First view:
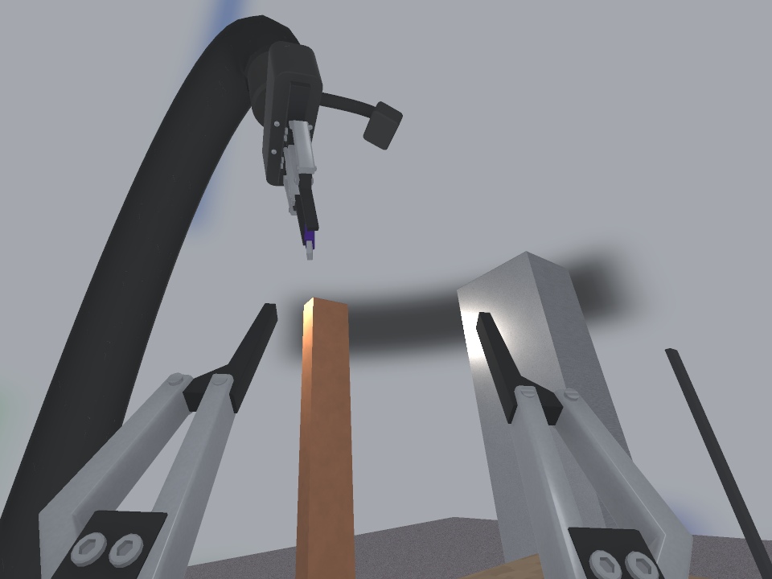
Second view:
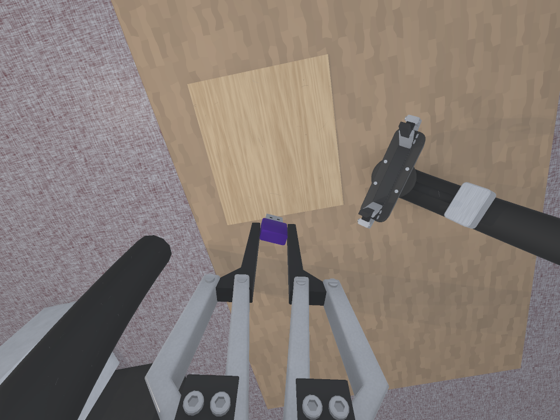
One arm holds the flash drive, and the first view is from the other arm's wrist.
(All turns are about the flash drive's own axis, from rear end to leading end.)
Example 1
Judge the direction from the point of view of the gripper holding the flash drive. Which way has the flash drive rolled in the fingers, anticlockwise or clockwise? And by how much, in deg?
clockwise, 13°
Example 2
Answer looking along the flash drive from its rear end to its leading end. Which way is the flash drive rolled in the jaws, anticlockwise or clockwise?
clockwise
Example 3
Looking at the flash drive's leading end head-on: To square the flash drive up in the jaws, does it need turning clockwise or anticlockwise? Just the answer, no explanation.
clockwise
